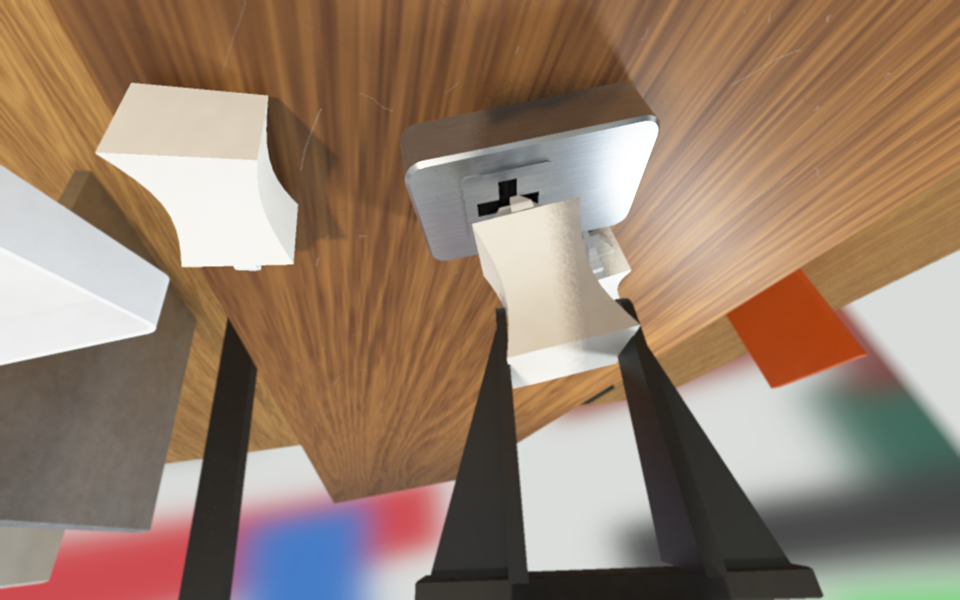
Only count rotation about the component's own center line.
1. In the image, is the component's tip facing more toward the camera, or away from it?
away
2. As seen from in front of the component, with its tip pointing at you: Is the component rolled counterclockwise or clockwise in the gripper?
clockwise
